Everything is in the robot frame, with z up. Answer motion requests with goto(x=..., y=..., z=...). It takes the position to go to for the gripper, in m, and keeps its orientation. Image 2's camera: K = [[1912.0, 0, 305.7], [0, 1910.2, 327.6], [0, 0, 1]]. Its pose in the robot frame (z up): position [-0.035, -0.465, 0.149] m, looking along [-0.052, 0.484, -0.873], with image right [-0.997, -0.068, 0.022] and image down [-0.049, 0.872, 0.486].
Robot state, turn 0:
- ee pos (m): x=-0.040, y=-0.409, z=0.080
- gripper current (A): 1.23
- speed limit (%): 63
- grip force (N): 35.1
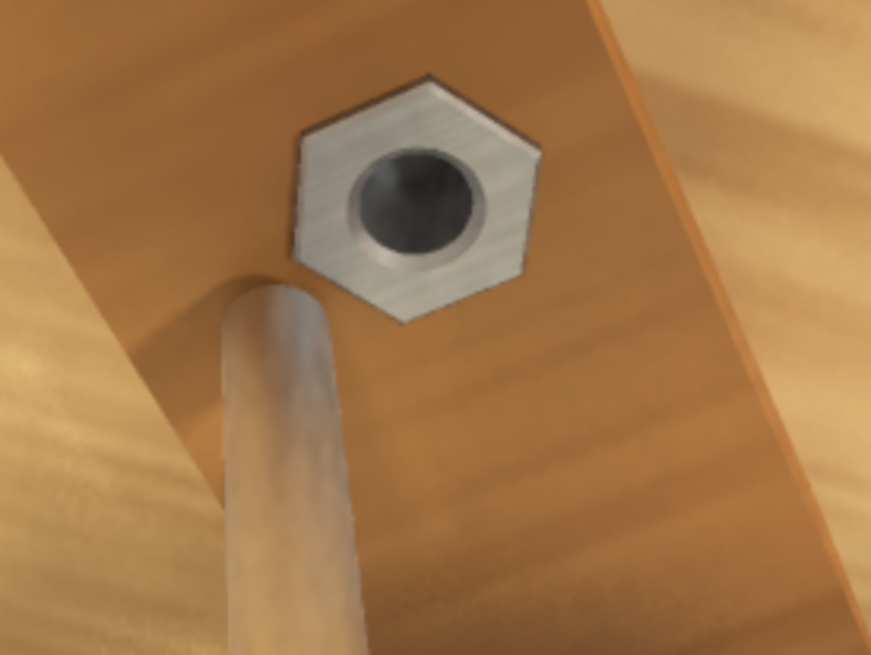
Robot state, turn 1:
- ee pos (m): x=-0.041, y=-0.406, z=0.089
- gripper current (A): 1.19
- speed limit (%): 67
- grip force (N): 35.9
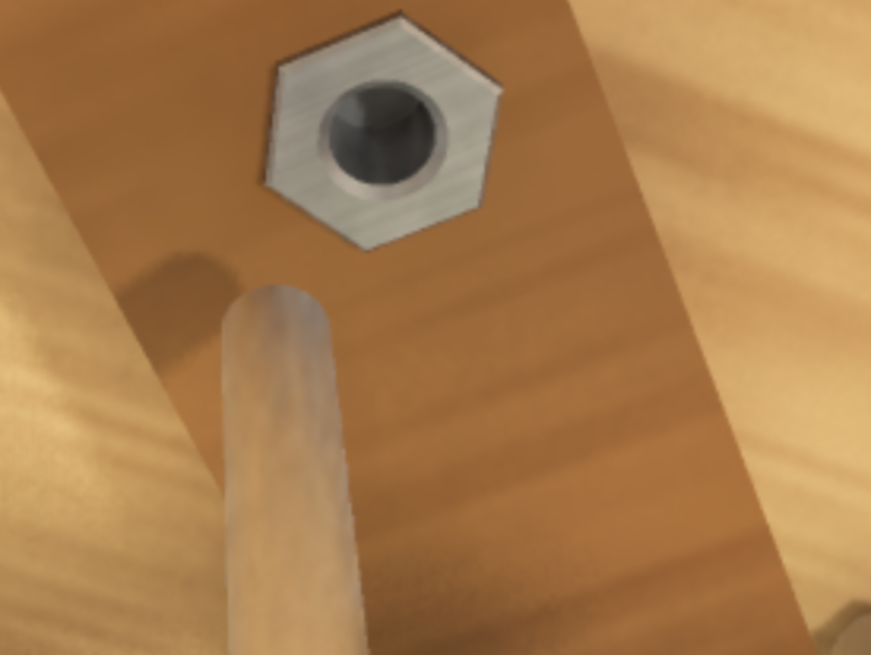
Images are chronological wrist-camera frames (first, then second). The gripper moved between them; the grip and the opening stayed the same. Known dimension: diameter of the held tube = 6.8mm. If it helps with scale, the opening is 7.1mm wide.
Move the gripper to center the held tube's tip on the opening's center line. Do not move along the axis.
goto(x=-0.048, y=-0.415, z=0.089)

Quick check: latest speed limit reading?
67%

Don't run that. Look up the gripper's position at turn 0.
x=-0.040, y=-0.409, z=0.080

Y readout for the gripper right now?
-0.406
